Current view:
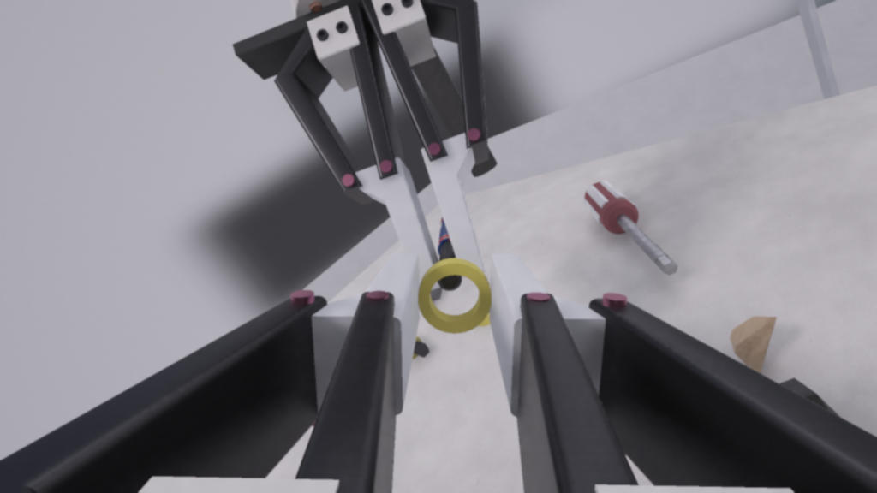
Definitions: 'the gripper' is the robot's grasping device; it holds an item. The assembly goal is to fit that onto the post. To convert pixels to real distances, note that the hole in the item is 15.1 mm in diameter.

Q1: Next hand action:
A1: It's lined up and straight, so guide it straight on.
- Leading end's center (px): [454, 292]
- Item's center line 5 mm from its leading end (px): [454, 297]
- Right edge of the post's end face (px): [458, 280]
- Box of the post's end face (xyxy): [440, 272, 458, 288]
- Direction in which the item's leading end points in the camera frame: [0.02, -0.22, 0.97]
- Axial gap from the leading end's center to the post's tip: 15.4 mm
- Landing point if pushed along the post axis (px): [454, 277]
